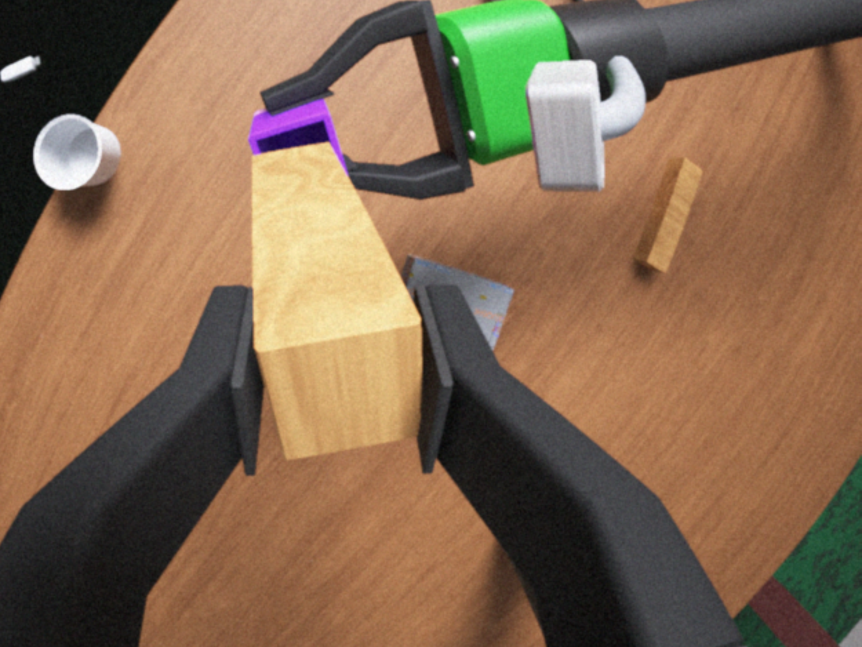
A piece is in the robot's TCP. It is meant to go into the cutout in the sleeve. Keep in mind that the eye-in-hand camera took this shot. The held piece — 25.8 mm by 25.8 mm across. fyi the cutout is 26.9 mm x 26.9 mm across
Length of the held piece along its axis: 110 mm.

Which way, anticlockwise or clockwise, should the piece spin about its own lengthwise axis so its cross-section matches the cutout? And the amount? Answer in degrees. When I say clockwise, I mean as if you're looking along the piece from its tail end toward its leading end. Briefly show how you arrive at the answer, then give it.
Across its leading end, its midline runs from (260, 190) to (332, 178)
Matched to the cutout, that would run from (262, 195) to (331, 173)
So it's rolled about 8° clockwise
Final answer: 8° anticlockwise
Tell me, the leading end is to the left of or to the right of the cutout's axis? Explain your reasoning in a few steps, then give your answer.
Leading end at (296, 183), cutout at (300, 161)
Gap along the axis ≈ 26.1 mm
Pushed straight in, it lands at (294, 161)
Its miss has a component of 5.1 px to the left
Scale that way ≈ 2.61 px/mm
Offset = 5.1 / 2.61 = 2.0 mm
Final answer: Left
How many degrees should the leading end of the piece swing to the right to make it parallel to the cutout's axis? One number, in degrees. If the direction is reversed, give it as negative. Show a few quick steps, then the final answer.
Leading end at (296, 183)
50 mm back along its center line: (311, 244)
If it were straight, that would be at (300, 248)
The difference has a component of 10.6 px to the right
At about 3.87 px/mm, that's 10.6 / 3.87 = 2.7 mm
Its tail end leans asin(2.7 / 50) = 3° that way, so its leading end points to the left
Final answer: 3
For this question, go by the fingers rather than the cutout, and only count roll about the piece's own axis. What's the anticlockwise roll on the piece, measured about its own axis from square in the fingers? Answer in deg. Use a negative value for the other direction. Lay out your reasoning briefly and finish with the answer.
Across its leading end, its midline runs from (260, 190) to (332, 178)
Square in the fingers, that would run from (260, 185) to (332, 182)
So it's rolled about 8° anticlockwise
Final answer: 8
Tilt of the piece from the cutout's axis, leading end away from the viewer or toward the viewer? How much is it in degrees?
1° away
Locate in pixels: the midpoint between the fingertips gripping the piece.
(336, 330)
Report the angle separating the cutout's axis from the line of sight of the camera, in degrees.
17
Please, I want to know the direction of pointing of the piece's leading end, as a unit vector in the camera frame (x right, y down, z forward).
[-0.10, -0.60, 0.79]
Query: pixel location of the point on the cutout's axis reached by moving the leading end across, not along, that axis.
(302, 183)
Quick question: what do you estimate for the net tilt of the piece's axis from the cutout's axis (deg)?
3
